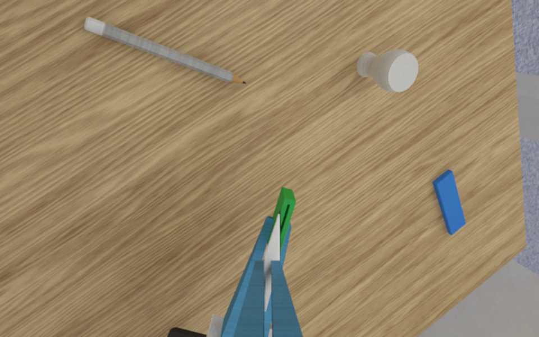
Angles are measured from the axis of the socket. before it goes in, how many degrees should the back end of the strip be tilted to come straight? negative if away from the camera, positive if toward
+3.2°

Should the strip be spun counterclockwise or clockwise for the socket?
Clockwise

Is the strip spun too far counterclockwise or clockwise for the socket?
Counterclockwise

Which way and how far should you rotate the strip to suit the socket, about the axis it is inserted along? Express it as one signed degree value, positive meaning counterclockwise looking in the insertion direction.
-16.3°

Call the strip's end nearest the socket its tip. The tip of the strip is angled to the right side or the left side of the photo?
It is angled to the right side.

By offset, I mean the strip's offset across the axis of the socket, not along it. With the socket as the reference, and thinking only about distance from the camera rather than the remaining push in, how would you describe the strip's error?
Further from the camera than the target

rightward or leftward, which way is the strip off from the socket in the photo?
leftward
